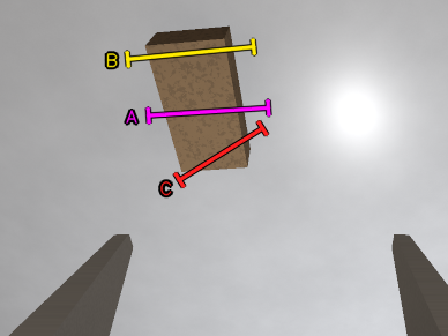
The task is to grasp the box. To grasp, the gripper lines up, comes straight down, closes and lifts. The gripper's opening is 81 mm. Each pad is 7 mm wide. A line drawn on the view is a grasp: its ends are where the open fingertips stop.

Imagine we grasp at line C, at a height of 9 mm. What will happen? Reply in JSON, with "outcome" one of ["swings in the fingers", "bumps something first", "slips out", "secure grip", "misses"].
{"outcome": "slips out"}
